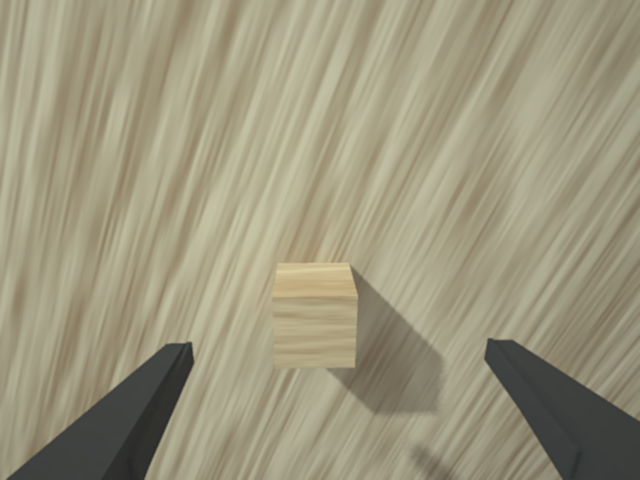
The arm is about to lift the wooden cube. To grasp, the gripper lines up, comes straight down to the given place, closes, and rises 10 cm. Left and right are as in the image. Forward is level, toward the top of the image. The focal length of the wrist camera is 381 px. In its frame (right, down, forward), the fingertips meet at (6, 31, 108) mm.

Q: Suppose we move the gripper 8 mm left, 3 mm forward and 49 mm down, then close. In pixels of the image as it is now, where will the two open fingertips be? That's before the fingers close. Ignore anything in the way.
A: (206, 270) and (412, 269)

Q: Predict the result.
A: It's held firmly, and lifts cleanly.
